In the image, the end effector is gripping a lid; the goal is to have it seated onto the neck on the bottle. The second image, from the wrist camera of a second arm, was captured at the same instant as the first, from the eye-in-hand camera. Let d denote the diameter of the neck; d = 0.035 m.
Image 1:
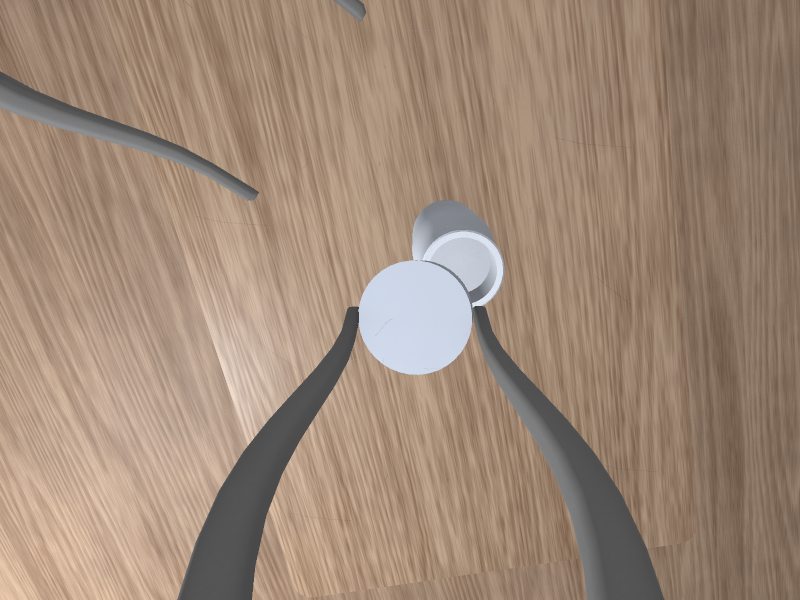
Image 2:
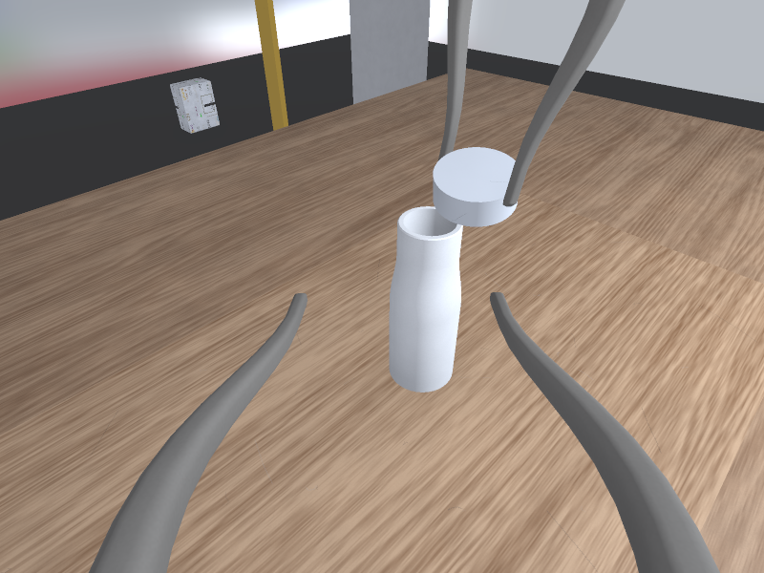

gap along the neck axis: 18.0 mm
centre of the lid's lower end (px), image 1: (419, 313)
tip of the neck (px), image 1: (462, 271)
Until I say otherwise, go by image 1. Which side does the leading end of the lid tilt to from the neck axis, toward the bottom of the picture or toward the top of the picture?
down
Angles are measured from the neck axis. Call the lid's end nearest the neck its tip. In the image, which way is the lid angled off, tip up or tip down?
Tip down
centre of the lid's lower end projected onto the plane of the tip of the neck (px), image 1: (419, 300)
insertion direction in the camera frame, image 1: [0.03, -0.27, 0.96]
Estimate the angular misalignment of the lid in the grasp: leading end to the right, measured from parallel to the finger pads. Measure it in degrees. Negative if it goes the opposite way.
8.0
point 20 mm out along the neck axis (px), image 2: (432, 187)
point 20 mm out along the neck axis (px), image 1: (467, 283)
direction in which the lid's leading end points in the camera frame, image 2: [0.08, 0.63, 0.77]
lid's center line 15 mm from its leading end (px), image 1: (414, 318)
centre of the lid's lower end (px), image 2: (474, 198)
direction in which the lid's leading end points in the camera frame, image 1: [0.17, -0.09, 0.98]
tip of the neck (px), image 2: (430, 221)
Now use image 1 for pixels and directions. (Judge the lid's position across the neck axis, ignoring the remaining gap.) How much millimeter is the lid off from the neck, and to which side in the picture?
18.0 mm to the left
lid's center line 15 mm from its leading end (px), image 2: (476, 173)
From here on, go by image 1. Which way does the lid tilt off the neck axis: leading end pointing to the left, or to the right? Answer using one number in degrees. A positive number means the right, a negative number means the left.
8.1
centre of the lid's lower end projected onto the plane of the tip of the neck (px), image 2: (470, 229)
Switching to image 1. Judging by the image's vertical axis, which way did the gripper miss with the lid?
Down
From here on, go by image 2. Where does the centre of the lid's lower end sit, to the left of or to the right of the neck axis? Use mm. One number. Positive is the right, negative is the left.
21.5
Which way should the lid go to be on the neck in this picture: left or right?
left
